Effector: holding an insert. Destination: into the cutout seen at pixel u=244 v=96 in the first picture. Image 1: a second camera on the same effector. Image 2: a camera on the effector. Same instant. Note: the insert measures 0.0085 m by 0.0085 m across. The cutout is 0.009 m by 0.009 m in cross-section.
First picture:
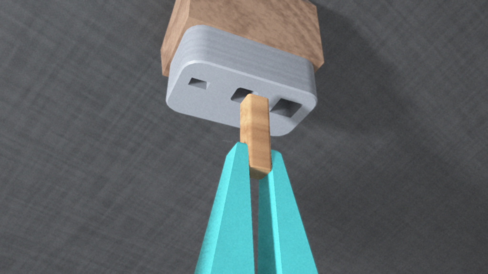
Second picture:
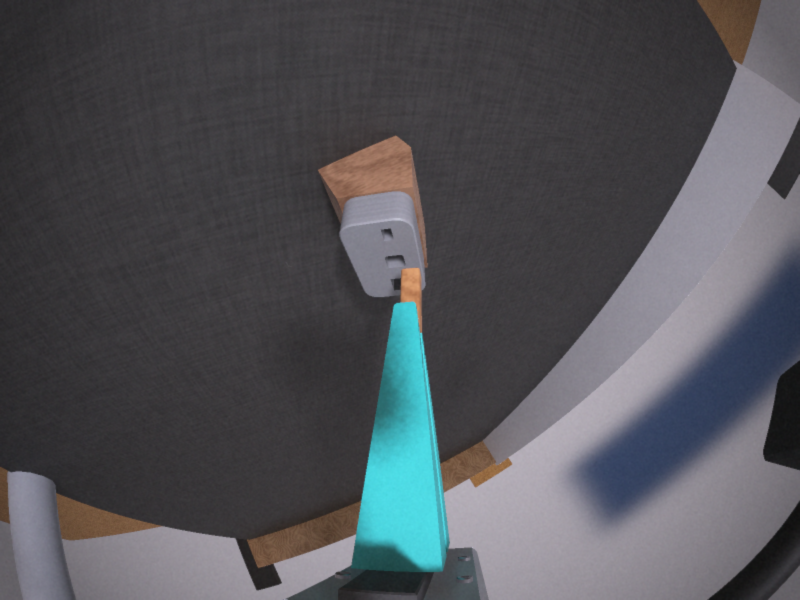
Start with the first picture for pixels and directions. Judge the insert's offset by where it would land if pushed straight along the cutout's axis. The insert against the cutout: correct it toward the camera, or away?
away
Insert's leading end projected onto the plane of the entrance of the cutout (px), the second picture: (411, 260)
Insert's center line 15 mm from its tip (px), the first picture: (255, 136)
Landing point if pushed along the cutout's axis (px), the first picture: (254, 85)
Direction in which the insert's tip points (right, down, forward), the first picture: [0.00, -0.86, 0.51]
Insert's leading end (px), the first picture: (254, 101)
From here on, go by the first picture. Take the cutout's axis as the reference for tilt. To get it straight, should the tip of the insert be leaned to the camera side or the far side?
Lean it 2.0° to the far side.
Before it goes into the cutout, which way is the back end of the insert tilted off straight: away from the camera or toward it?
The back end is tilted 2.0° away from the camera.
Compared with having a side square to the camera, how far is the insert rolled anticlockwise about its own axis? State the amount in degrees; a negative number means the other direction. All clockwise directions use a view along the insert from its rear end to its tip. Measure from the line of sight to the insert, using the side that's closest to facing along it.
-26.4
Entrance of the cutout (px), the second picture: (395, 261)
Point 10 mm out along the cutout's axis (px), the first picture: (244, 117)
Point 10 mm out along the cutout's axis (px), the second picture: (395, 278)
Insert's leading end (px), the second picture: (411, 273)
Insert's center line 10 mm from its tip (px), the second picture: (411, 291)
